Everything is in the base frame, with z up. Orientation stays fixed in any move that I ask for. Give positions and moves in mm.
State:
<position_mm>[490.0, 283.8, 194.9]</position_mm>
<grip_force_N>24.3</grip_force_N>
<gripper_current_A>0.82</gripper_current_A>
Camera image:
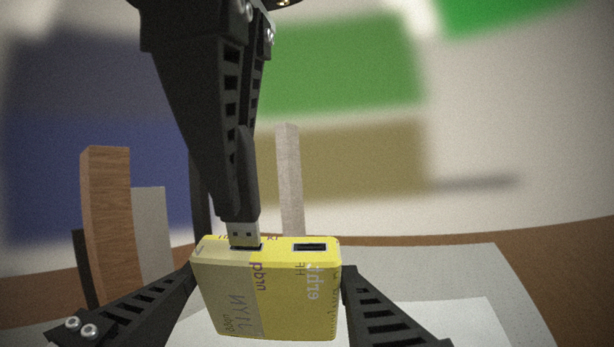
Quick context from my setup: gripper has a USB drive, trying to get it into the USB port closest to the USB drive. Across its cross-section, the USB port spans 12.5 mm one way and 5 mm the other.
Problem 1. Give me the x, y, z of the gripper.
[490.0, 283.8, 194.9]
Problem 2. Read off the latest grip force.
24.3 N
